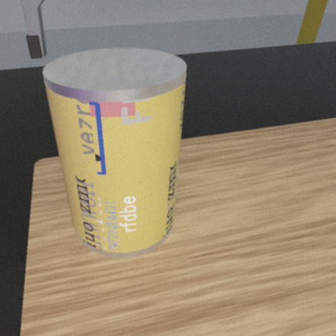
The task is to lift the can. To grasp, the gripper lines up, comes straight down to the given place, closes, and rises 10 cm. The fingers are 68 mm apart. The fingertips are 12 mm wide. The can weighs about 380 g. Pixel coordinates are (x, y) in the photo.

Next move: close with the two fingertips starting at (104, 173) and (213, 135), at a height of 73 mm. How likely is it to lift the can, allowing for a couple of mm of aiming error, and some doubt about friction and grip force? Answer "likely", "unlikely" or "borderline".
unlikely
